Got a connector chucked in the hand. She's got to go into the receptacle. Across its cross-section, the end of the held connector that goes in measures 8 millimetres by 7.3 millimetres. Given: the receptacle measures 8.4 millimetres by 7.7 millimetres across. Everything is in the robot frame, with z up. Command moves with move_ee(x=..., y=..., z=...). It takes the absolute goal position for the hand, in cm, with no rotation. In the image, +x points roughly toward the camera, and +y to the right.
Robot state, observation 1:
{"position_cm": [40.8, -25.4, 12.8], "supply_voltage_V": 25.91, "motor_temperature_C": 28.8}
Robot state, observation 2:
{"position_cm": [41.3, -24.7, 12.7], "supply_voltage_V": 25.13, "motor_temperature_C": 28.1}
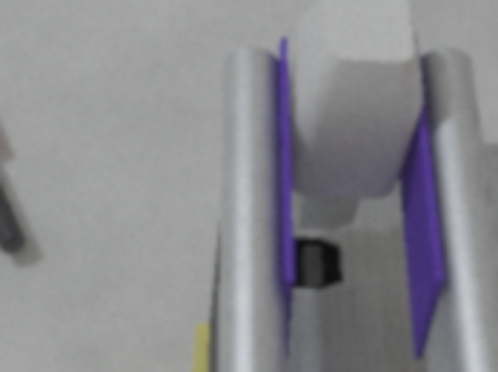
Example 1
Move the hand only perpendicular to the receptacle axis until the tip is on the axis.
move_ee(x=41.5, y=-24.7, z=12.7)
